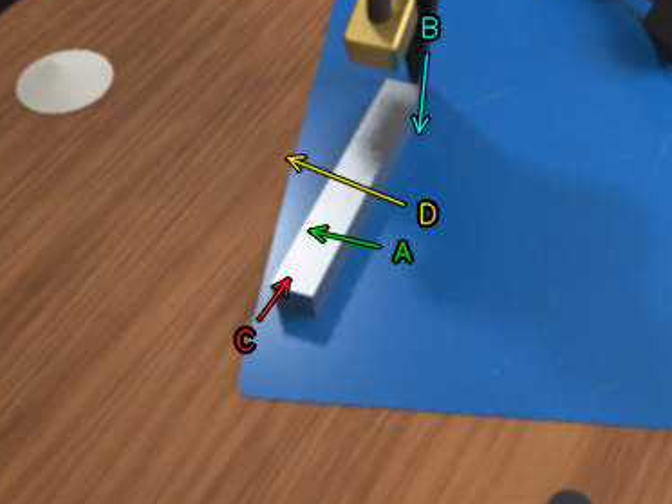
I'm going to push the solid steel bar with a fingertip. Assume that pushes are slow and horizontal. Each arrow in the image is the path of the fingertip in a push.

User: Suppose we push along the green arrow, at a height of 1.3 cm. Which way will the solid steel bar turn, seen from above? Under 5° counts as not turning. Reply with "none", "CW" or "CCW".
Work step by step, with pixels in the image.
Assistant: The push goes from [379, 246] to [310, 231].
In the image, it goes mostly left.
The center of mass is at [354, 188].
The push's line passes below the center of mass.
Pushing left, below the center of mass, turns it clockwise.
Answer: CW
